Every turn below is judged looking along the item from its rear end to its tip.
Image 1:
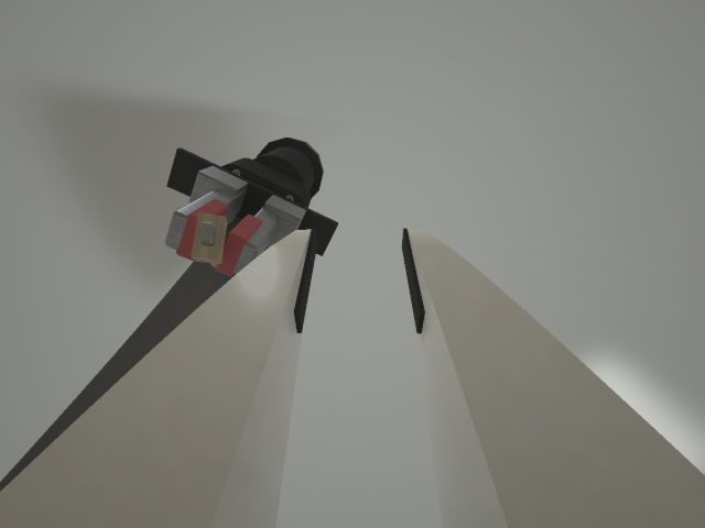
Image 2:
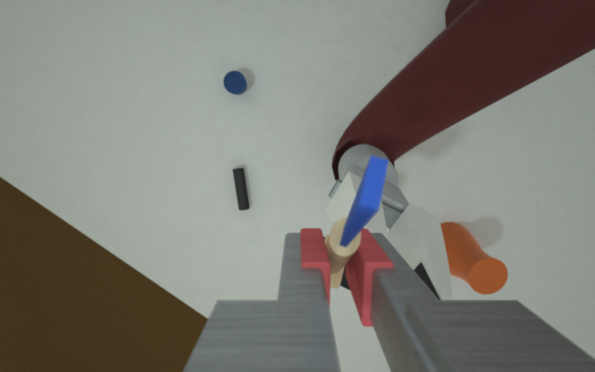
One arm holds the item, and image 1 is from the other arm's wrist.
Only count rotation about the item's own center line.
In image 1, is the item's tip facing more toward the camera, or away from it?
toward
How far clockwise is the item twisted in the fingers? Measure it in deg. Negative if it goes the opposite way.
18
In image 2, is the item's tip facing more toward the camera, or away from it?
away
